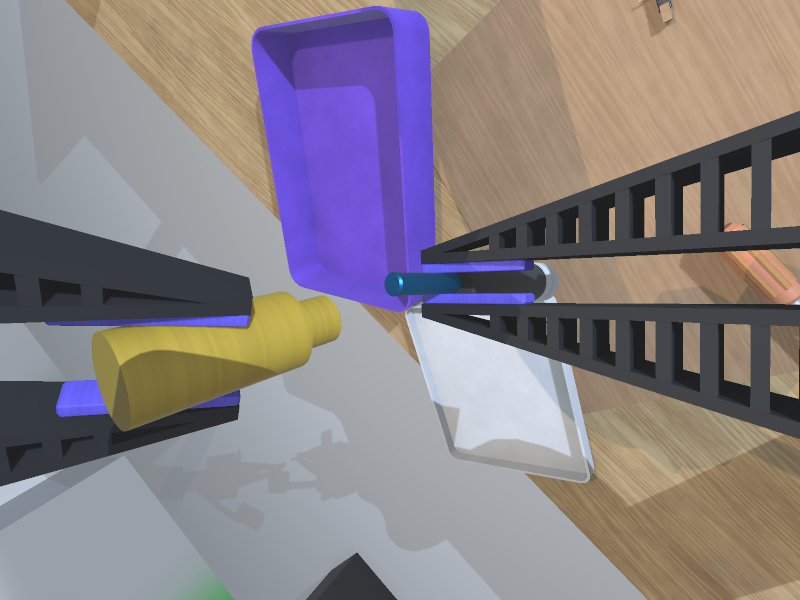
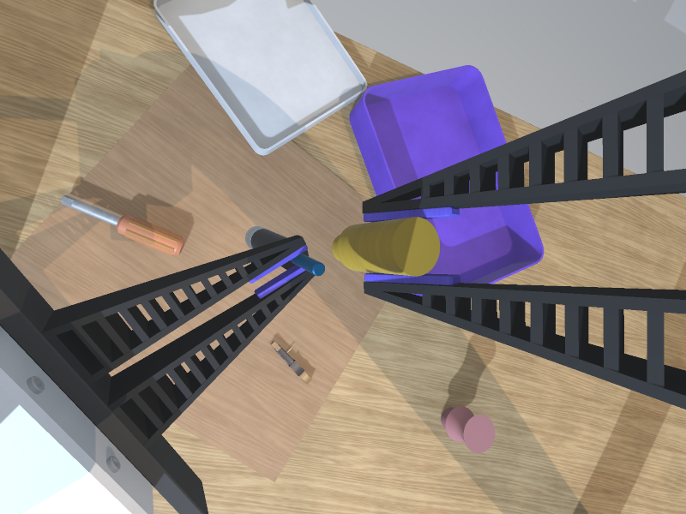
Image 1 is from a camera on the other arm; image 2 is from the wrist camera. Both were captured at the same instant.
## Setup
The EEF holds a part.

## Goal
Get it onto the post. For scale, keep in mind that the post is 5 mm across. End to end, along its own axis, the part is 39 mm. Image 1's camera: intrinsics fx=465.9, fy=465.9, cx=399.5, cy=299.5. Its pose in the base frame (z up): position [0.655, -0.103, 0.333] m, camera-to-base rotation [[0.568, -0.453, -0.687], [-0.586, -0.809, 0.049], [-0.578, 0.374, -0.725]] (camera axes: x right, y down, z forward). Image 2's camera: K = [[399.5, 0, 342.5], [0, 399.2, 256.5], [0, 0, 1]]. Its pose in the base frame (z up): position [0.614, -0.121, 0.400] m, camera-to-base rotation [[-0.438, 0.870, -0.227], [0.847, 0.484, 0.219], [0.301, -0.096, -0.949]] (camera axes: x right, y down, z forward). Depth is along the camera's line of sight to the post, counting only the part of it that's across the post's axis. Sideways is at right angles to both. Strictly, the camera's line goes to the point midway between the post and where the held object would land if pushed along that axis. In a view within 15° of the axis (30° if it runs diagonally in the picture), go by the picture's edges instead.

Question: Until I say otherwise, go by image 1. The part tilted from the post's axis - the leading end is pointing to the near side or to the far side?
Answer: near side
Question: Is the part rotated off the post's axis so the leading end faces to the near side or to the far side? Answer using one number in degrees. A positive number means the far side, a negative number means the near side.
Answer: -4
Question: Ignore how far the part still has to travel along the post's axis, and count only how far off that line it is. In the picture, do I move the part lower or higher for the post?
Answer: Move it higher in the picture.
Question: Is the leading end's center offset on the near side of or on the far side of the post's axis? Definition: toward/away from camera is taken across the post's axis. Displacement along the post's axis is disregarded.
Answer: far side
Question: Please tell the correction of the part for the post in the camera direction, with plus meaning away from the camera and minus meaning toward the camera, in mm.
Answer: -8.0 mm
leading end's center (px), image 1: (327, 318)
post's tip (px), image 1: (391, 284)
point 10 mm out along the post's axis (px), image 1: (357, 284)
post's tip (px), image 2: (319, 269)
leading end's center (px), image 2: (344, 248)
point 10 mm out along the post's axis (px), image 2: (332, 276)
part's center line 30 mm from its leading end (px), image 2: (396, 247)
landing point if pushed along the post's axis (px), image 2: (329, 242)
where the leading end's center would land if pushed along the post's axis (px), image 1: (365, 314)
